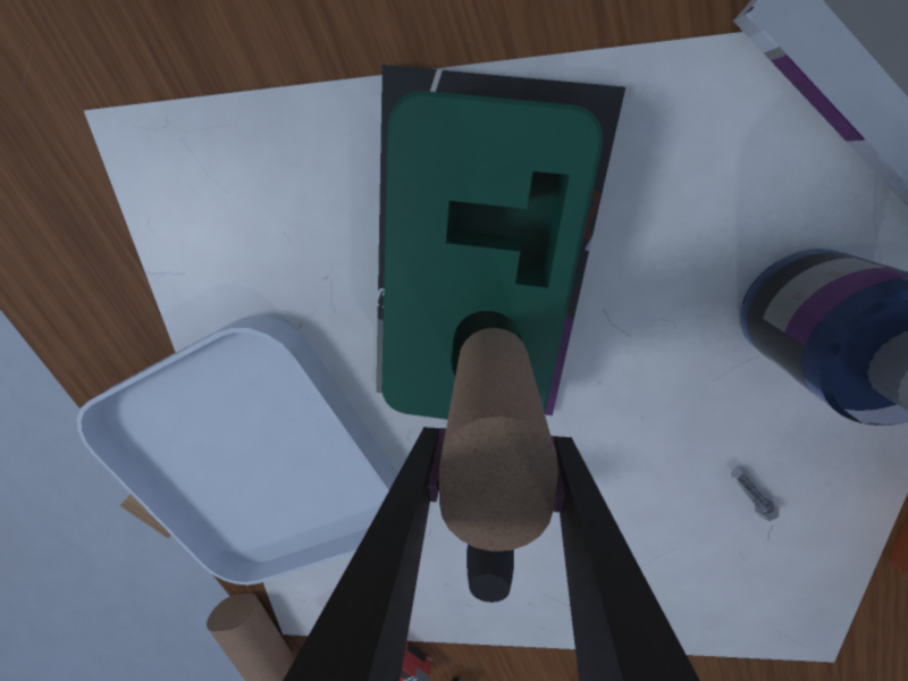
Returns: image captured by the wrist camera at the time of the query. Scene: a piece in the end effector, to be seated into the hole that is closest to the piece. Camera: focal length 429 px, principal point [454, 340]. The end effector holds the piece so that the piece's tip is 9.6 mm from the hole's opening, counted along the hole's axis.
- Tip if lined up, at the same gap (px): [484, 363]
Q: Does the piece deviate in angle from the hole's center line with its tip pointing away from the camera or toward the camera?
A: Away
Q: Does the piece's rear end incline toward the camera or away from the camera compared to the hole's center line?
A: Toward
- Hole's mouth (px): [485, 353]
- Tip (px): [492, 372]
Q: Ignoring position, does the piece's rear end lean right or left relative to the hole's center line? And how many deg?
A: Right, 1°
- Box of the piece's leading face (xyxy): [458, 328, 527, 414]
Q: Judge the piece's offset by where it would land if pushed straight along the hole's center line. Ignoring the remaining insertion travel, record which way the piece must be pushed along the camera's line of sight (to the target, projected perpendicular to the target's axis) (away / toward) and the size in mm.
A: Toward, 3.7 mm
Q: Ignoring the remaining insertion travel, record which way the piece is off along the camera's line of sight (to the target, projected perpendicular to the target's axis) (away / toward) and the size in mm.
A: Away, 3.7 mm
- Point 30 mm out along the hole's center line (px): [482, 390]
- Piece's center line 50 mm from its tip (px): [495, 438]
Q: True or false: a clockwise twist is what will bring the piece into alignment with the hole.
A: True
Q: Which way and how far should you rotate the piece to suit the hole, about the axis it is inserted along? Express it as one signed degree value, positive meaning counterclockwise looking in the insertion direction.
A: -5°
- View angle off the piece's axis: 22°
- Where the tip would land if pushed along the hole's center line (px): [493, 361]
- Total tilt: 7°
